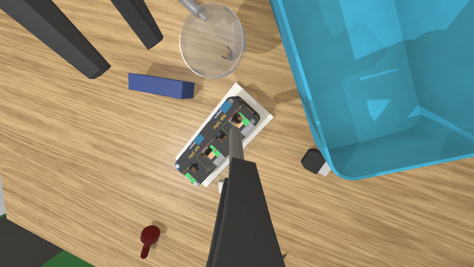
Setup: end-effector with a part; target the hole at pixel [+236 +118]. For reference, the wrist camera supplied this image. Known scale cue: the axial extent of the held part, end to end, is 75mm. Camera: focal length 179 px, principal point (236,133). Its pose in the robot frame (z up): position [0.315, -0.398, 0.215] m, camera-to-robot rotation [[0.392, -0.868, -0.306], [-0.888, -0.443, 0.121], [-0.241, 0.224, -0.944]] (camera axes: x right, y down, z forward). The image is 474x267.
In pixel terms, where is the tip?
(235,131)
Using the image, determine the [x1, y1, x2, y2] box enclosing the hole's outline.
[231, 113, 241, 124]
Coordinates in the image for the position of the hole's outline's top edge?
(236,113)
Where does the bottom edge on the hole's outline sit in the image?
(236,124)
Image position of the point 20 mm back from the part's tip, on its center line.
(235,141)
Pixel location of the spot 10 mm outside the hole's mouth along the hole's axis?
(234,120)
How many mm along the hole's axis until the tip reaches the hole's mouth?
Unclear at this size: roughly 21 to 42 mm. A closer look would help.
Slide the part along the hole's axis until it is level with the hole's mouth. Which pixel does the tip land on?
(241,126)
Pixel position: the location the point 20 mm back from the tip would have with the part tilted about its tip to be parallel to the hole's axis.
(229,137)
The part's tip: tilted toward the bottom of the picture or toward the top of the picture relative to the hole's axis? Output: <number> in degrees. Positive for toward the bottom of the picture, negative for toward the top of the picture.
-12
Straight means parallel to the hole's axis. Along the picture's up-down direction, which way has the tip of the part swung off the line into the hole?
Upward
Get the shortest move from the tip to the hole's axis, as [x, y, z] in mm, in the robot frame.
[5.3, 8.4, 0.0]
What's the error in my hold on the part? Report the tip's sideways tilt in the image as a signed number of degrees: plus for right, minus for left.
-15°
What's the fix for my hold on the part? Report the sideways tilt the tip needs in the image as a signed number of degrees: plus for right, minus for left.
15°
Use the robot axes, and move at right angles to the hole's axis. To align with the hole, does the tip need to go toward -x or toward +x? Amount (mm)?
5.3 mm +x
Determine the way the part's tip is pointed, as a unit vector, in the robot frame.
[0.08, 0.33, -0.94]
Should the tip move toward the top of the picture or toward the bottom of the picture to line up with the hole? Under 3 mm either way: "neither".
up
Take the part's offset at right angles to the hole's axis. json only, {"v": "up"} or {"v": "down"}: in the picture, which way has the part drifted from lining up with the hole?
{"v": "down"}
